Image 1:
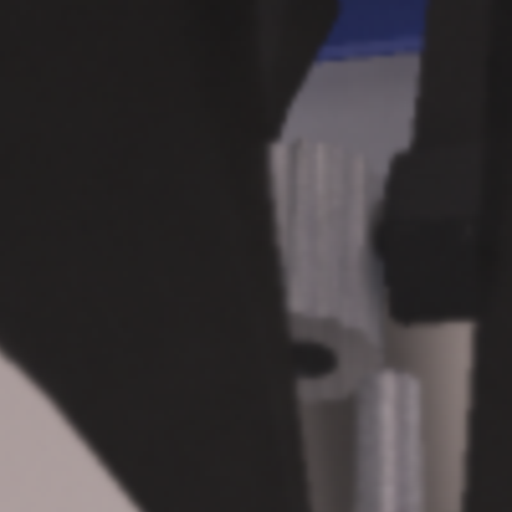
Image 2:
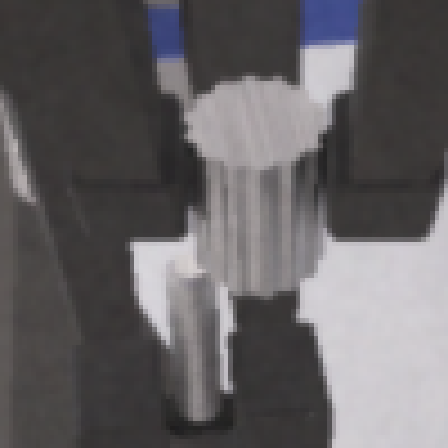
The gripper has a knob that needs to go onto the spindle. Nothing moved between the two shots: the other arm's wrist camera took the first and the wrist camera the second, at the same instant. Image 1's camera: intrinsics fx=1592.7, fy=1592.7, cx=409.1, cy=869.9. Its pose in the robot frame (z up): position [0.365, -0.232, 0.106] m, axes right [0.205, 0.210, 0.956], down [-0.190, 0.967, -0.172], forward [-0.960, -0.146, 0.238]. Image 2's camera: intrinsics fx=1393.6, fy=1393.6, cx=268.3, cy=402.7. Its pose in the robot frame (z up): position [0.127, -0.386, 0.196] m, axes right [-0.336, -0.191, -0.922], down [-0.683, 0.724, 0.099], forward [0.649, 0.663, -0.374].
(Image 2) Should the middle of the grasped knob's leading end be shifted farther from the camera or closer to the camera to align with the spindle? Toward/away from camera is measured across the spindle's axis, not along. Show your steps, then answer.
Leading end at (259, 249), spindle at (190, 264)
Gap along the axis ≈ 3.0 mm
Pushed straight on, it lands at (260, 271)
Its miss has a component of 9.2 px closer to the camera
Scale that way ≈ 6.03 px/mm
Offset = 9.2 / 6.03 = 1.5 mm
Answer: Farther

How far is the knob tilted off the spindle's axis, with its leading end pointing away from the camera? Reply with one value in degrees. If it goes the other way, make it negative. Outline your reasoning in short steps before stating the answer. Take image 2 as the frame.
Leading end at (259, 249)
10 mm back along its center line: (257, 179)
If it were straight, that would be at (258, 175)
The difference has a component of 4.3 px closer to the camera
At about 6.03 px/mm, that's 4.3 / 6.03 = 0.7 mm
Its back end leans asin(0.7 / 10) = 4° that way, so its leading end points farther from the camera
Answer: 4

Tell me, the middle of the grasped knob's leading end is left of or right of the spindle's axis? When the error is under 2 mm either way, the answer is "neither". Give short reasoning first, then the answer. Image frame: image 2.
Leading end at (259, 249), spindle at (190, 264)
Gap along the axis ≈ 3.0 mm
Pushed straight on, it lands at (260, 271)
Its miss has a component of 69.9 px right
Scale that way ≈ 9.14 px/mm
Offset = 69.9 / 9.14 = 7.6 mm
Answer: Right

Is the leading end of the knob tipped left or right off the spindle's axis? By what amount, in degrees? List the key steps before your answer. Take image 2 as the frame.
Leading end at (259, 249)
10 mm back along its center line: (257, 179)
If it were straight, that would be at (258, 175)
The difference has a component of 1.0 px left
At about 9.78 px/mm, that's 1.0 / 9.78 = 0.1 mm
Its back end leans asin(0.1 / 10) = 1° that way, so its leading end points right
Answer: 1° right
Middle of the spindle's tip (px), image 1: (388, 379)
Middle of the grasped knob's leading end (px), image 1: (304, 360)
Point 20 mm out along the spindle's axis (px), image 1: (388, 173)
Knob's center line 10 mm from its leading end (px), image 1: (308, 262)
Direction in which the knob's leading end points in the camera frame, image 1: [-0.02, 0.96, -0.26]
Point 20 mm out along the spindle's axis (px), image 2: (179, 112)
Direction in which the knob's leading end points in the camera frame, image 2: [0.02, 0.63, 0.77]
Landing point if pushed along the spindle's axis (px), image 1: (304, 391)

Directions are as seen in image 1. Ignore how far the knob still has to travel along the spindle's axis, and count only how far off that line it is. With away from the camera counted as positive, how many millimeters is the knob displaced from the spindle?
2.5 mm

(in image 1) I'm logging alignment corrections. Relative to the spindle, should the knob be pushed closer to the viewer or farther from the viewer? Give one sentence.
It should be pushed closer to the viewer.
